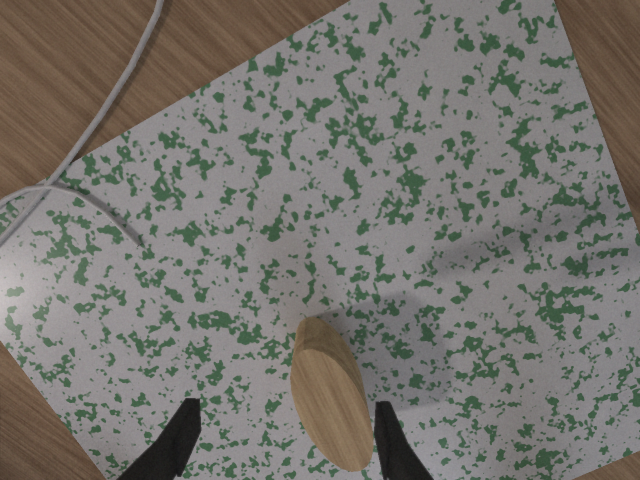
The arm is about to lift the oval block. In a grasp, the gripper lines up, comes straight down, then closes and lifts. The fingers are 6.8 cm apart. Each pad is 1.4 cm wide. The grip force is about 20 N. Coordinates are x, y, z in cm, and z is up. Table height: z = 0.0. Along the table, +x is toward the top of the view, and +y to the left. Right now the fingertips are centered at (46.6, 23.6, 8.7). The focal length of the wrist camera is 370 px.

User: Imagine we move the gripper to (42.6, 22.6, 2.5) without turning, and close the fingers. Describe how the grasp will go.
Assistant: It's held firmly, and lifts cleanly.
